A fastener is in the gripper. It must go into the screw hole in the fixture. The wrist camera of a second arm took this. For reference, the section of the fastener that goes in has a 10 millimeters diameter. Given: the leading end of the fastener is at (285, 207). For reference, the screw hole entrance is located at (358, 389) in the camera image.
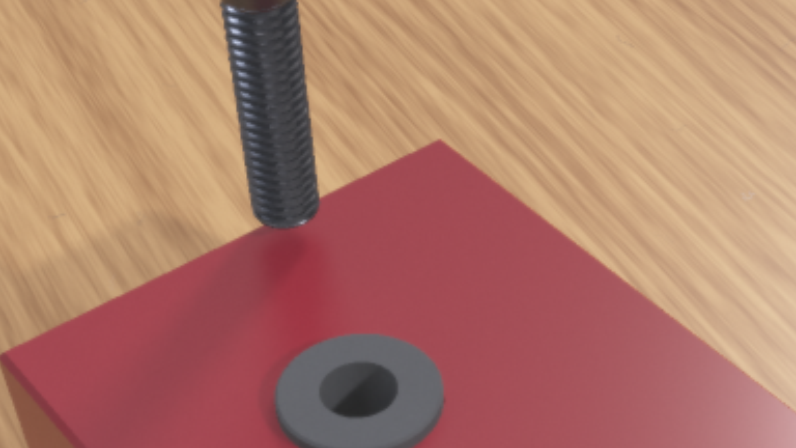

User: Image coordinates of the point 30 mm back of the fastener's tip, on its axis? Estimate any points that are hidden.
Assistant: (262, 26)
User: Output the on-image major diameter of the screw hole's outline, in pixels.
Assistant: 79 px
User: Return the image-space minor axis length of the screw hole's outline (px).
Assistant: 56 px
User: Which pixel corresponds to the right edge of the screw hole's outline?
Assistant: (398, 384)
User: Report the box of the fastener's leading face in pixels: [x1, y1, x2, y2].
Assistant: [252, 185, 319, 230]
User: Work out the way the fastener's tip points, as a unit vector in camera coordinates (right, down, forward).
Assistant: [0.02, 0.61, 0.79]
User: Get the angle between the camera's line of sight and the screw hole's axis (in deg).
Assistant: 45°
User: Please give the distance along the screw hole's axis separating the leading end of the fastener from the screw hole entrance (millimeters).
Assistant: 1.7 mm
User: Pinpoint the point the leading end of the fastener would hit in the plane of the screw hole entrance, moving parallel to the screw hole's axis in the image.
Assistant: (287, 217)
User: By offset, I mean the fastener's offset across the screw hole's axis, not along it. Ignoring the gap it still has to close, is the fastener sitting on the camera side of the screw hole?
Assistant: No
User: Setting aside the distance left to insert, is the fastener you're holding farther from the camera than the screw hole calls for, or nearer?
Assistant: Farther
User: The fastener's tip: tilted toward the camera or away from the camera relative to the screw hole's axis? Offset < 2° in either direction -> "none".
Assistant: away
